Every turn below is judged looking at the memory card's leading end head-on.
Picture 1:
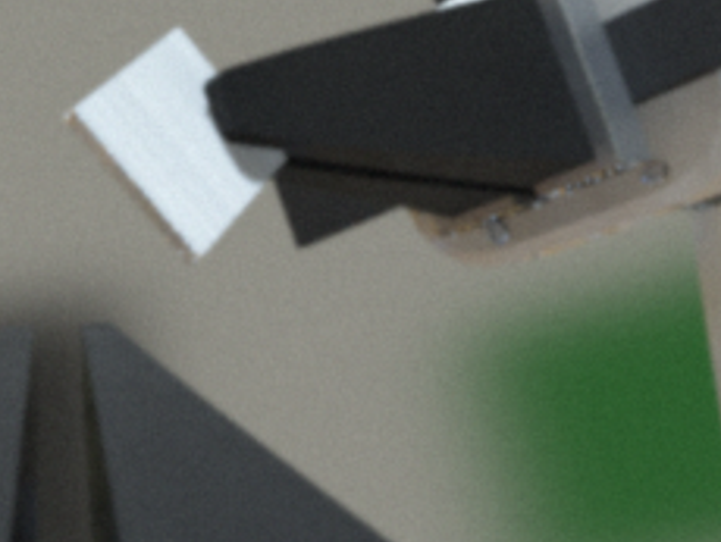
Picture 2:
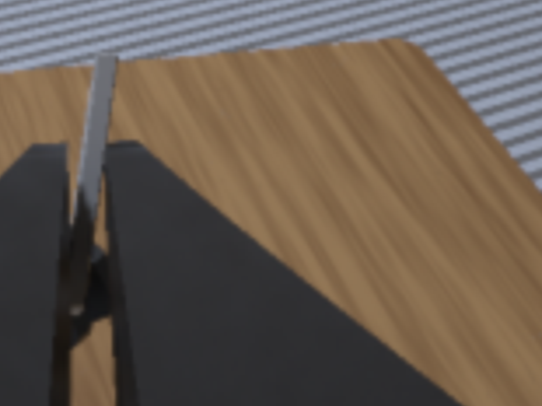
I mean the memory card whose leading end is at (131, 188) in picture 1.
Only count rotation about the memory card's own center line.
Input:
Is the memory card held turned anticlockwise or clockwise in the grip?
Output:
anticlockwise
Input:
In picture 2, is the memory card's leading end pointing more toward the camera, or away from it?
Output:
away
